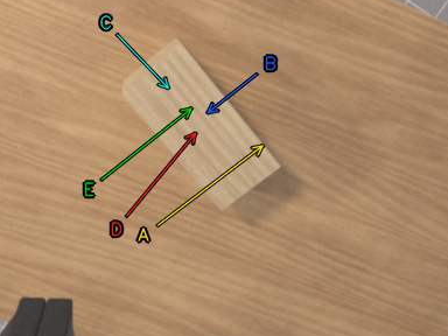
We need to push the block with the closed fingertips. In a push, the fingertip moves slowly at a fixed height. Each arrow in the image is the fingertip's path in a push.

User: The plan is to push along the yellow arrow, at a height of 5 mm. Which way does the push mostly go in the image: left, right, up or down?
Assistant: right

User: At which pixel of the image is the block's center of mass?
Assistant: [197, 121]

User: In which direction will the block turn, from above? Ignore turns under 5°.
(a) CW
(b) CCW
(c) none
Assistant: b
